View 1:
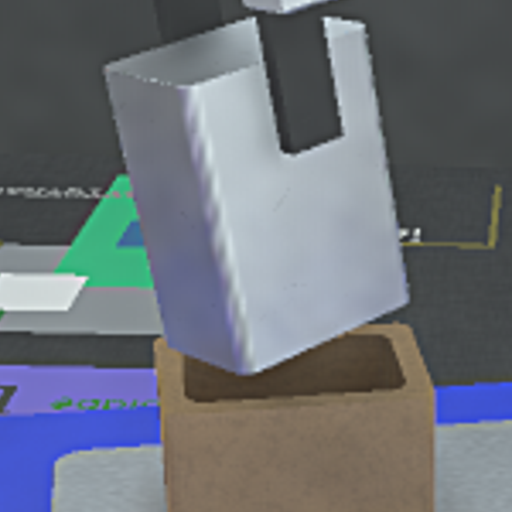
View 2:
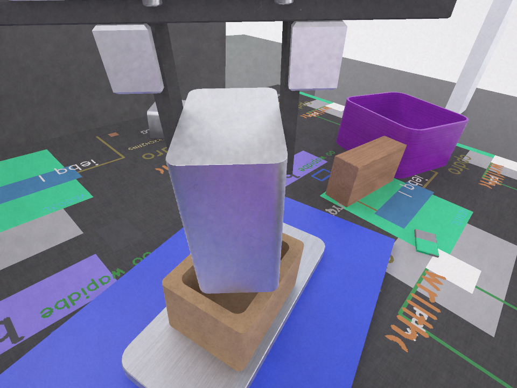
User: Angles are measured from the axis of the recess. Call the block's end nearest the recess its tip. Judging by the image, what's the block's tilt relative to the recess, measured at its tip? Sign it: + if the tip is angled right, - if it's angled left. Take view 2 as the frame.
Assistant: 5°
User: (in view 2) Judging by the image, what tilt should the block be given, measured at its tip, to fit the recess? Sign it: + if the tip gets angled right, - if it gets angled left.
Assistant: -5°
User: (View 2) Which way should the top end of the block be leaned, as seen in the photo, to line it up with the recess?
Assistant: Right
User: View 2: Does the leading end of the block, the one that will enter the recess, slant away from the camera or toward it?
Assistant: away
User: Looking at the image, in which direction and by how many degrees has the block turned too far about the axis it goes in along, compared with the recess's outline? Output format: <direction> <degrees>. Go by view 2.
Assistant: counterclockwise 32
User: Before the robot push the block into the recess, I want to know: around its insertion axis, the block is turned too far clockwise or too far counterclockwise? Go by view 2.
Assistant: Too far counterclockwise
